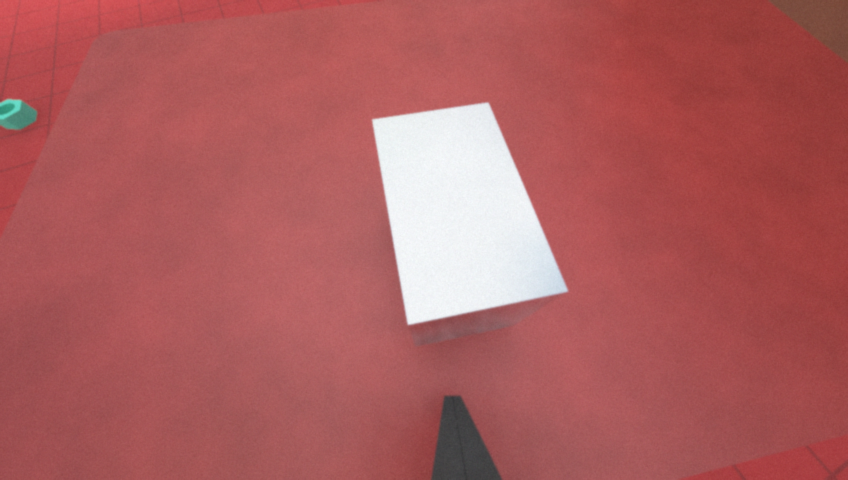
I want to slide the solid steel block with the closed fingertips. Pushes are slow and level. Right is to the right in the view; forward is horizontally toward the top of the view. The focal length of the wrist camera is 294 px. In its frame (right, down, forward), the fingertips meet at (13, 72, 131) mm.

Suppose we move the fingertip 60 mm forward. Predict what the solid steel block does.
It slides along with almost no turn.

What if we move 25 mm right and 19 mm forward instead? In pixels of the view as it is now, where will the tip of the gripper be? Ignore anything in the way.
(503, 357)

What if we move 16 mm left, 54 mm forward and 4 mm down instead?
(417, 286)
